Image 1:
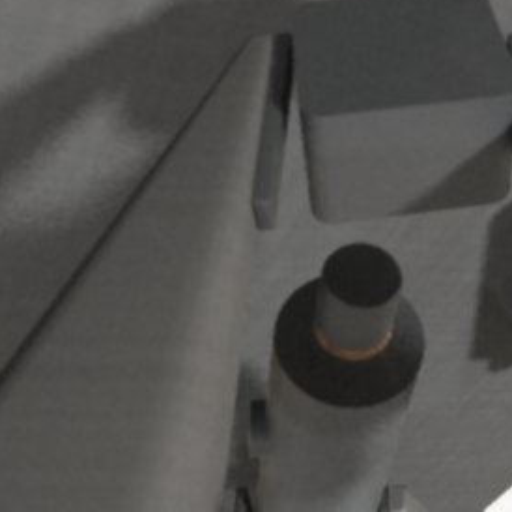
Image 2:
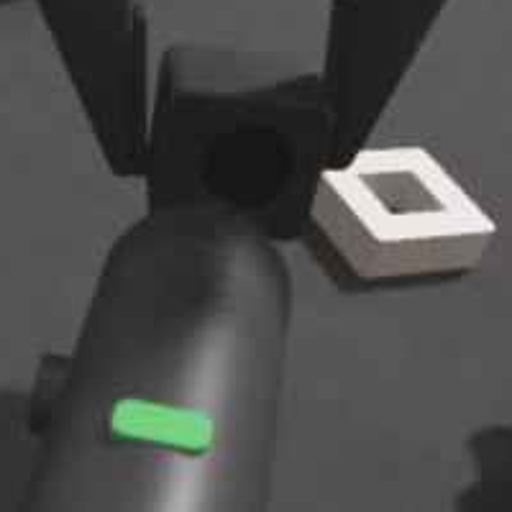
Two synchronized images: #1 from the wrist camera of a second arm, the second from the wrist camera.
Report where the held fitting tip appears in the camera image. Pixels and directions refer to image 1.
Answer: (362, 274)

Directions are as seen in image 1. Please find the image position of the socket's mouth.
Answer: (412, 152)

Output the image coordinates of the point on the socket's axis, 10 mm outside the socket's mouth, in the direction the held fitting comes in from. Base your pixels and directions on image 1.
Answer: (412, 202)

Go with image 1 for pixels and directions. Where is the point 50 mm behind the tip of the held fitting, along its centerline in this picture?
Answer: (328, 441)

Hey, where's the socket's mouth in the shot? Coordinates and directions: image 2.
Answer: (248, 171)

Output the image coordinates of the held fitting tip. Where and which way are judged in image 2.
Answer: (208, 236)

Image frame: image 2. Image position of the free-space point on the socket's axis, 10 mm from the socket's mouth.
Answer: (254, 201)

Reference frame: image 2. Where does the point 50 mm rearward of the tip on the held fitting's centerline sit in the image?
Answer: (158, 455)

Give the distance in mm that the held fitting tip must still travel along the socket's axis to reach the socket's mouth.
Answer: 23.8 mm

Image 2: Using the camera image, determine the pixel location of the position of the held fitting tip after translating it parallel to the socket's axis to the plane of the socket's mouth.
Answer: (198, 160)

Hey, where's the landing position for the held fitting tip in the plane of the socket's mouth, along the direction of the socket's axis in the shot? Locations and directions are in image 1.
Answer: (354, 163)

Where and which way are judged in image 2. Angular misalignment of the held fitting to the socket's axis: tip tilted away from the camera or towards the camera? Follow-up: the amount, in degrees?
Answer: away, 3°

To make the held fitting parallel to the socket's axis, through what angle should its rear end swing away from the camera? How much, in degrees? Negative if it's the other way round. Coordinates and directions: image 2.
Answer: 3

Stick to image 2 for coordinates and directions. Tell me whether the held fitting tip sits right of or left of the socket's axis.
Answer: left

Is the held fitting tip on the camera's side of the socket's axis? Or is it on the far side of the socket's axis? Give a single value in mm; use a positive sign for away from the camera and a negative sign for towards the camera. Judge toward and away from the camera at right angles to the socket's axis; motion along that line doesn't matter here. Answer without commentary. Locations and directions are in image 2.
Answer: -3.4

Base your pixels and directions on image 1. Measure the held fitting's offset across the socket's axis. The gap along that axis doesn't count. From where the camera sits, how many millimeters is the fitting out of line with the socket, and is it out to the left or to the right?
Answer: 7.7 mm, to the left
